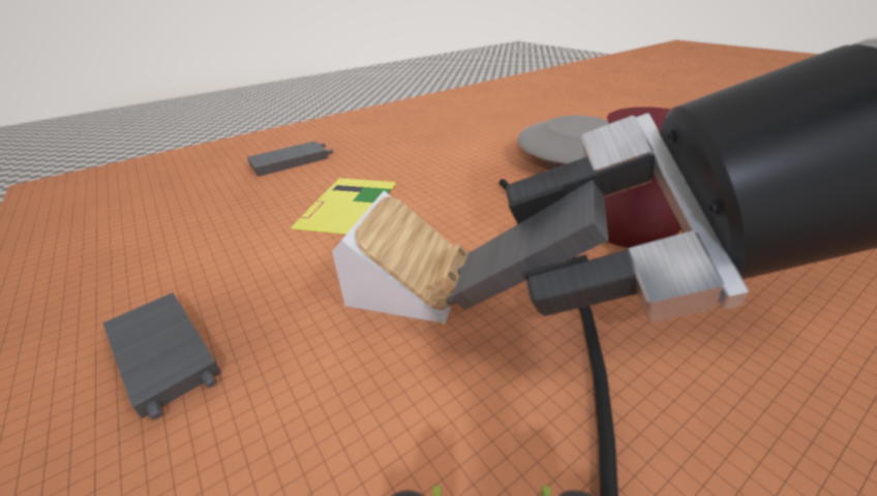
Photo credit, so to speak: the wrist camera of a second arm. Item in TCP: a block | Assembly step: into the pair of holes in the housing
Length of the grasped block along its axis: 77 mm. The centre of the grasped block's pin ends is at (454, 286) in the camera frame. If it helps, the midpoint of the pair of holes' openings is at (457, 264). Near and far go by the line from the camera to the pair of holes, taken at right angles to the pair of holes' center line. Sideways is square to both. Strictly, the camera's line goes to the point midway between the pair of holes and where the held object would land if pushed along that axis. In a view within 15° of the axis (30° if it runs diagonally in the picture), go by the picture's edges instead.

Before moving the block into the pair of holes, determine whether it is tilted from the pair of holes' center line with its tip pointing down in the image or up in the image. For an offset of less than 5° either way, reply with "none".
Up
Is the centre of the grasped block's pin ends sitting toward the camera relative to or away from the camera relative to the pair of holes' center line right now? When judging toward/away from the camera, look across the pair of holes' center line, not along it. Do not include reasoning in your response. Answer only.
Toward
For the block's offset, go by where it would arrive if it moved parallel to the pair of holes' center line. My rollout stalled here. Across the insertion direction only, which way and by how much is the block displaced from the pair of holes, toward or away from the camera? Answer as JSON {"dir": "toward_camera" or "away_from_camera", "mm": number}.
{"dir": "toward_camera", "mm": 22.9}
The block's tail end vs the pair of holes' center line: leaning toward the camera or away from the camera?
Away
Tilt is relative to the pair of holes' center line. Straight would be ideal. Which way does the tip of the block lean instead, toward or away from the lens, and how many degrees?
Toward the lens, 2°
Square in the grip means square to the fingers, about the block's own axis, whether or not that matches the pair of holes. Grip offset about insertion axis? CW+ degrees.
+29°
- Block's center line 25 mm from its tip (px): (493, 265)
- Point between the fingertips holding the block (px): (521, 248)
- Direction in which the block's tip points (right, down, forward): [-0.70, 0.44, 0.56]
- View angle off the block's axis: 55°
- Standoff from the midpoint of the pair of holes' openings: 6.6 mm
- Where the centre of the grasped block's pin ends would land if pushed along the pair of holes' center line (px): (445, 292)
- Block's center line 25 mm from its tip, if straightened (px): (489, 260)
